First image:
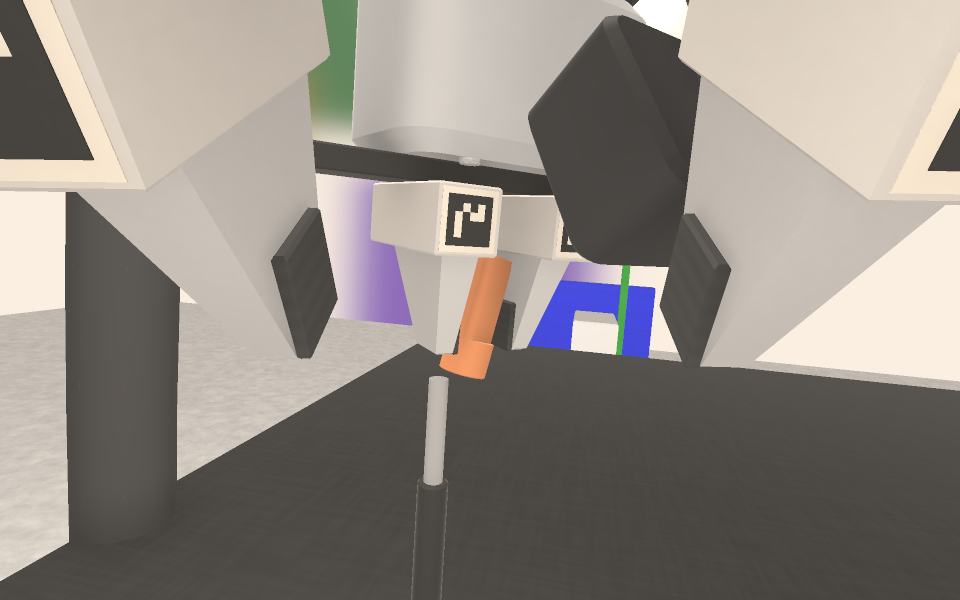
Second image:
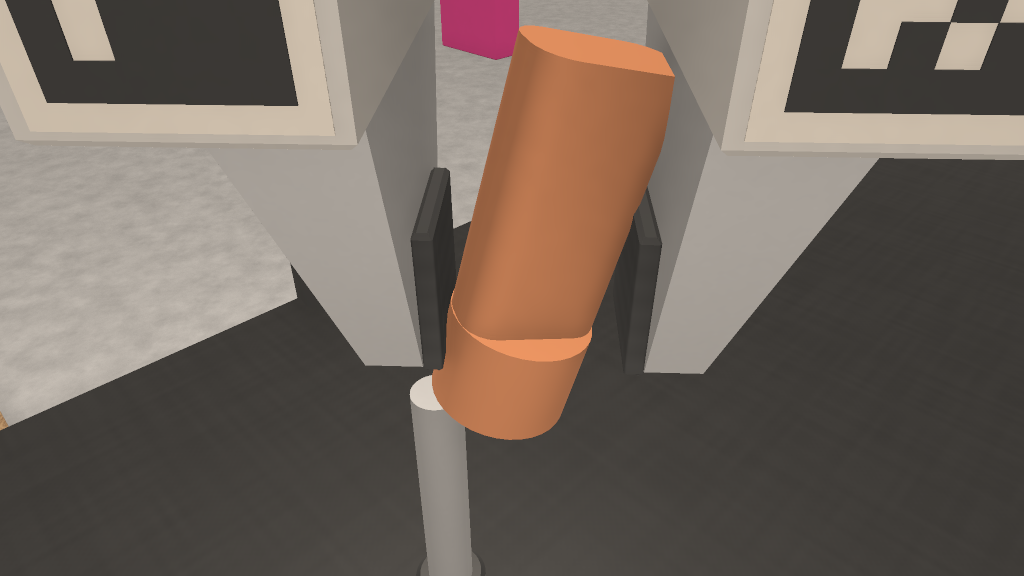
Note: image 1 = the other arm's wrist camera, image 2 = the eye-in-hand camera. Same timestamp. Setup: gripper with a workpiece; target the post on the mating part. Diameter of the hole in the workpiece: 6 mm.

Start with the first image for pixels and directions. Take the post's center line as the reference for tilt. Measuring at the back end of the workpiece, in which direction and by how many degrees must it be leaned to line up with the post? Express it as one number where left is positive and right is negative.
+12.4°
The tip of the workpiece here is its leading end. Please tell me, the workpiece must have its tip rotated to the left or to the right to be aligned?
To the right.
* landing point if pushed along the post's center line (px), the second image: (497, 403)
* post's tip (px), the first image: (438, 378)
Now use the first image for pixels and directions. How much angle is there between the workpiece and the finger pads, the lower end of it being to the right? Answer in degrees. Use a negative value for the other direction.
-14.1
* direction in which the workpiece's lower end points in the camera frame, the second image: [-0.24, 0.81, 0.54]
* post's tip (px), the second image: (436, 391)
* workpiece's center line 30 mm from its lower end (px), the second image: (584, 119)
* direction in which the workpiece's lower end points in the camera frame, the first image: [-0.27, 0.96, -0.01]
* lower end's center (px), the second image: (497, 390)
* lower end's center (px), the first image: (461, 372)
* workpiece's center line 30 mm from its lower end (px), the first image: (489, 274)
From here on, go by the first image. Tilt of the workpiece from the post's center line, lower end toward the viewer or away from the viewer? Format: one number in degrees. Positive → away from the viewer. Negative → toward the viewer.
-6.9
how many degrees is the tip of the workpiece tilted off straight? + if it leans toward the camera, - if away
+6.9°
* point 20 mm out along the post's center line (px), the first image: (442, 311)
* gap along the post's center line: 2 mm
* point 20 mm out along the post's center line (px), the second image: (423, 226)
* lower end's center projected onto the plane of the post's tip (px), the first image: (461, 378)
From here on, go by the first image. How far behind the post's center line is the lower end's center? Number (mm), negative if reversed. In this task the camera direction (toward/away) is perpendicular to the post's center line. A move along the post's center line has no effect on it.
2
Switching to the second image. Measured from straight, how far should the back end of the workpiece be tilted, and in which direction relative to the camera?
1.8°, away from the camera
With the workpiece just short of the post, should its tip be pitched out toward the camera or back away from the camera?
Out toward the camera
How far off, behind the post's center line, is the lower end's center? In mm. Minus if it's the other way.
-2
